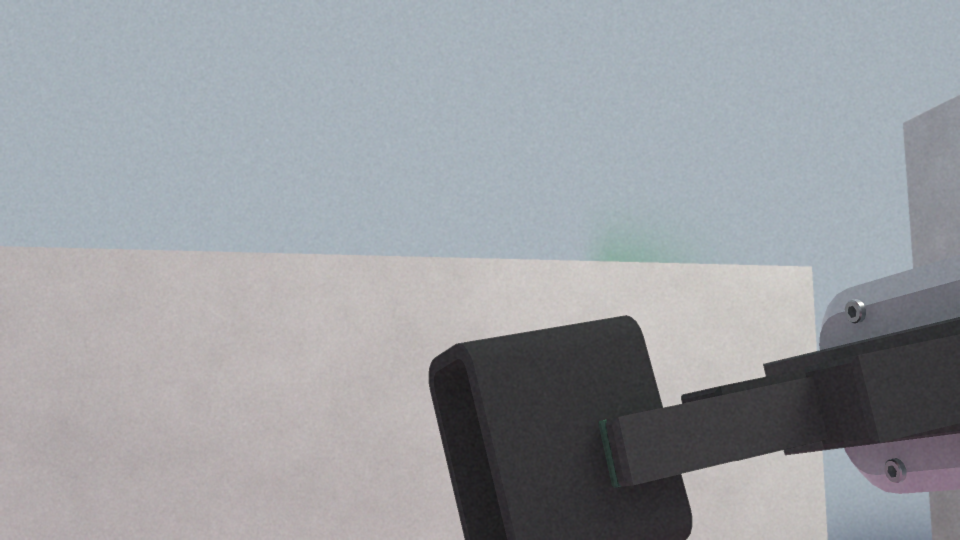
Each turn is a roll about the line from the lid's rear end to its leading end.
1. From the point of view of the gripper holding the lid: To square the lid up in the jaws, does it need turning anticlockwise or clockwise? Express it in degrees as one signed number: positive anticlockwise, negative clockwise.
4.7
